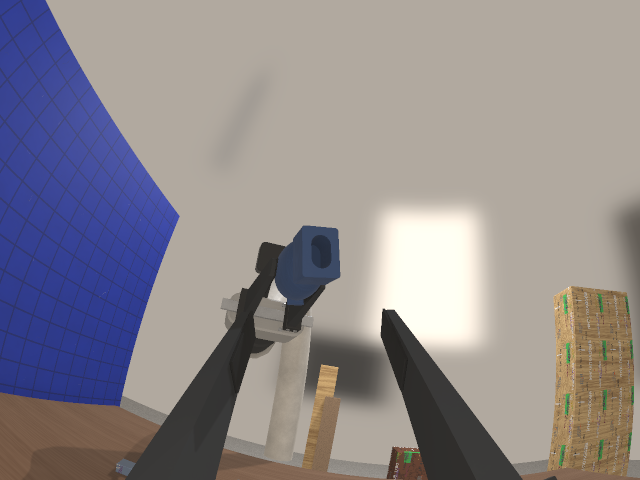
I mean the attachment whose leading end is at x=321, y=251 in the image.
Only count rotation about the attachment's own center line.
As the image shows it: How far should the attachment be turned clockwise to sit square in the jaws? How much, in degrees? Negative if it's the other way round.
+10.4
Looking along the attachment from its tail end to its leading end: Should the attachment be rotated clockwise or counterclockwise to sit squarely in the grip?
counterclockwise
